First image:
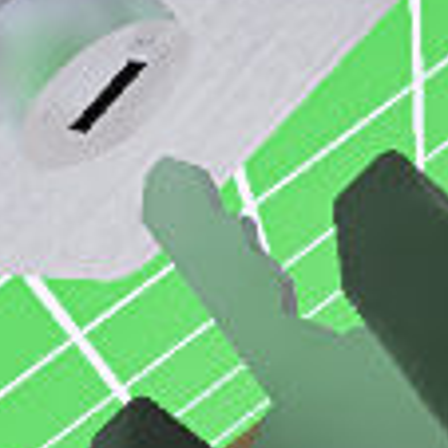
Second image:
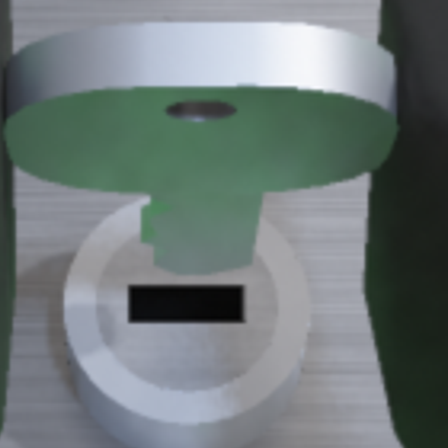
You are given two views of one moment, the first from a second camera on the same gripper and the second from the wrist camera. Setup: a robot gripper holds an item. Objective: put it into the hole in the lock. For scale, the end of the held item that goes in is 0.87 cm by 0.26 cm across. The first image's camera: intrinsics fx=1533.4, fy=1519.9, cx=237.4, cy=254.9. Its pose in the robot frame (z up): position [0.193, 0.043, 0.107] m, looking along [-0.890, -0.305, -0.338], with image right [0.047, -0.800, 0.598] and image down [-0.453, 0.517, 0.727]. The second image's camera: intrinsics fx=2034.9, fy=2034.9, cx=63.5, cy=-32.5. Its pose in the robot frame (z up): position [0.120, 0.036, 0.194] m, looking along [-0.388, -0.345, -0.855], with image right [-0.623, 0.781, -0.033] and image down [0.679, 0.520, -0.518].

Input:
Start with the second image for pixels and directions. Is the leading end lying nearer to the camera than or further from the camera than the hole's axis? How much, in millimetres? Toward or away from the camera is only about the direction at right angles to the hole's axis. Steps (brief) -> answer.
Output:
The second image: leading end at (192,257), hole at (186,304)
The first image: leading end at (162,167), hole at (107,96)
Let g be the gap along the axis, d the offset away from the second image's camera, and s the offset to the right in the second image
s ≈ 0.3 mm
In the second image it looks 3.5 mm out along the axis: 0.37 g + 0.93 d = 3.5
In the first image it looks 8.4 mm out along the axis: 0.89 g + 0.44 d + 0.12 s = 8.4
Solving: g = 9.4 mm, d = 0.0 mm
Final answer: 0.0 mm

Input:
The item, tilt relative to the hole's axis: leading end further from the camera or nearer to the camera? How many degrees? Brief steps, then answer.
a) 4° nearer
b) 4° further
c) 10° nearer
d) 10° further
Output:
Leading end at (192,257)
30 mm back along its center line: (197,150)
If it were straight, that would be at (202,72)
The difference has a component of 74.7 px nearer to the camera
At about 13.99 px/mm, that's 74.7 / 13.99 = 5.3 mm
Its back end leans asin(5.3 / 30) = 10° that way, so its leading end points further from the camera
Final answer: d
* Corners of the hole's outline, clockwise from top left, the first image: (129,58), (147,64), (85,133), (67,129)
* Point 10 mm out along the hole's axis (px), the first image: (168,169)
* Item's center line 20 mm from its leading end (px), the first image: (275,319)
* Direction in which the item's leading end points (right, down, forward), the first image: [-0.52, -0.70, 0.49]
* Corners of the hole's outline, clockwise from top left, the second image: (128,284), (244,285), (245,323), (128,323)
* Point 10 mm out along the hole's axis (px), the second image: (189,254)
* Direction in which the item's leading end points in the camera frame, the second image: [0.05, 0.36, 0.93]
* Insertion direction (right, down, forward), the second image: [0.03, 0.52, 0.85]
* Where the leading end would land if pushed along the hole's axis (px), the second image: (190,303)
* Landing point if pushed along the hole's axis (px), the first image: (105,98)

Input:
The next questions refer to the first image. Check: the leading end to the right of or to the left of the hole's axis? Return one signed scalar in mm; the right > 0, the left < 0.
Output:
-0.3

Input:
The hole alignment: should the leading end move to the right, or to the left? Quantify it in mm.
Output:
0.3 mm right
